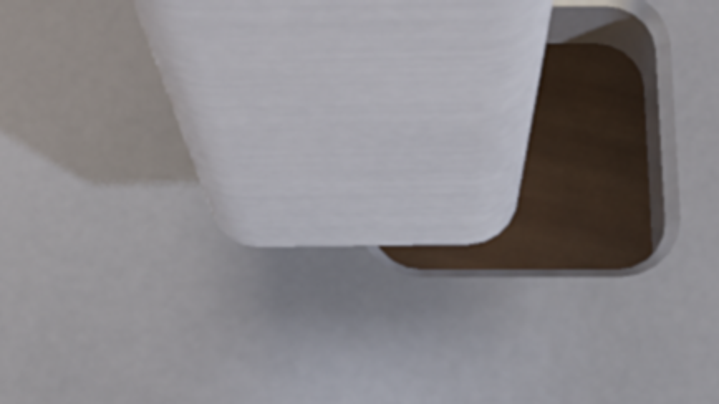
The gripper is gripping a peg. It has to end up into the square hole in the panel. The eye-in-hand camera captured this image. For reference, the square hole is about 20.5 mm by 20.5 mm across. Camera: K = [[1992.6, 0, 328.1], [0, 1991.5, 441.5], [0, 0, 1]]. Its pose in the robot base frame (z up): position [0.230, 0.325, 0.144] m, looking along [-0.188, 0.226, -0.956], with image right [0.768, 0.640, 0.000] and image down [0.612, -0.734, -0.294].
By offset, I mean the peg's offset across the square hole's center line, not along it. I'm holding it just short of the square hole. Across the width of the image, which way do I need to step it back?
To the right.
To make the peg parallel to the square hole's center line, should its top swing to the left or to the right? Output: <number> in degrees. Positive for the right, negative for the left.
+1
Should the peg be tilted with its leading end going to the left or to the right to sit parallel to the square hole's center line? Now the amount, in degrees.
1 degree left
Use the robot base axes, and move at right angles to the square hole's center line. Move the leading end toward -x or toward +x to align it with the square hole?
+x
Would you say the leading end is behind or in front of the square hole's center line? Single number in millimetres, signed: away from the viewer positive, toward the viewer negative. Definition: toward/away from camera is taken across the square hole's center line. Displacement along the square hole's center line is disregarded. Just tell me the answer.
-4.3
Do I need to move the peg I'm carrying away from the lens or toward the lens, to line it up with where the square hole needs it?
I need to move it away from the lens.
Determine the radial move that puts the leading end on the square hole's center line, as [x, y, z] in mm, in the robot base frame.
[6.5, 9.3, 0.0]
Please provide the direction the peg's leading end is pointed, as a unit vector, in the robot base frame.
[-0.06, 0.13, -0.99]
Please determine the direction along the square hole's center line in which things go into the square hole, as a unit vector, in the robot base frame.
[0.00, 0.00, -1.00]
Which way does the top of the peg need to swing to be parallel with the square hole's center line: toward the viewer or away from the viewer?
Away
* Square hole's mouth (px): (516, 129)
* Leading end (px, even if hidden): (363, 103)
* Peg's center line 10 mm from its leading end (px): (358, 49)
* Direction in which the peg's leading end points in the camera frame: [0.04, 0.16, 0.99]
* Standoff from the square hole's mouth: 9.9 mm
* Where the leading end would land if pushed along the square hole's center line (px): (360, 168)
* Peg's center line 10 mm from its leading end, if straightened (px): (365, 27)
